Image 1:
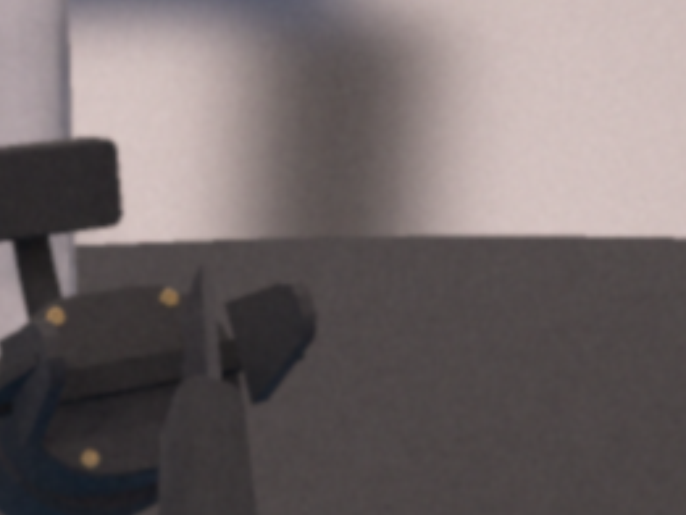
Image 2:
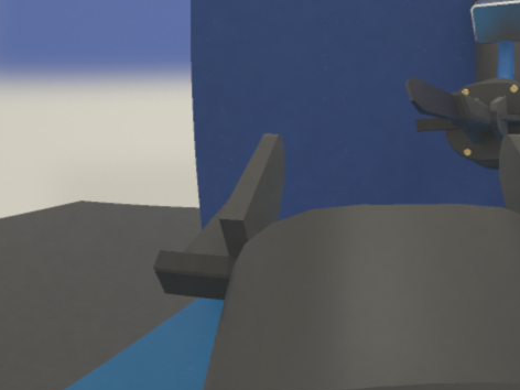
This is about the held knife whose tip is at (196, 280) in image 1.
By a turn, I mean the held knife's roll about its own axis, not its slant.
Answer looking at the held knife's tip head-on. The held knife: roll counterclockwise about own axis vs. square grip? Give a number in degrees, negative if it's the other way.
18
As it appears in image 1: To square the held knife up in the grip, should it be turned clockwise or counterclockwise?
counterclockwise
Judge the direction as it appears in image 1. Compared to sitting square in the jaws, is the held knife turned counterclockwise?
no
